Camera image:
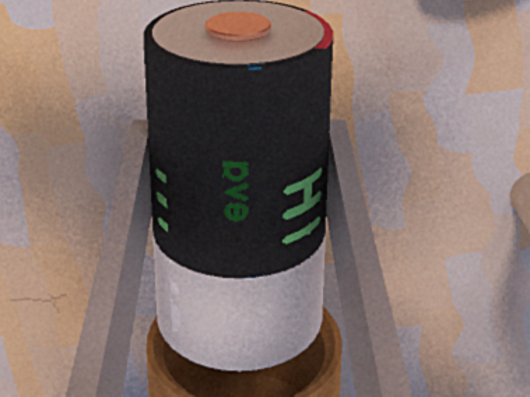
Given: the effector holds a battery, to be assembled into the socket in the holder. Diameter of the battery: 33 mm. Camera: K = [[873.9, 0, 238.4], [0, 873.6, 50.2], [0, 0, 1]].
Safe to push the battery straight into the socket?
No. Move the battery 0.9 mm to the right and 1.8 mm further from the camera. Then push it straight in.
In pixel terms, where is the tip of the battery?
[239, 312]
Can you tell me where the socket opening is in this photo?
[244, 338]
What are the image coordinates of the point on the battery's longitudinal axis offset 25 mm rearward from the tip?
[239, 206]
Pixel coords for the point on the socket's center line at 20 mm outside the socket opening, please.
[243, 257]
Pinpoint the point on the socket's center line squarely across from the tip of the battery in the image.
[243, 306]
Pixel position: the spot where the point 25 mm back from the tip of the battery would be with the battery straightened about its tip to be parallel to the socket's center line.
[238, 205]
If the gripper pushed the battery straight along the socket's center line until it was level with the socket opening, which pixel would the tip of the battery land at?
[239, 345]
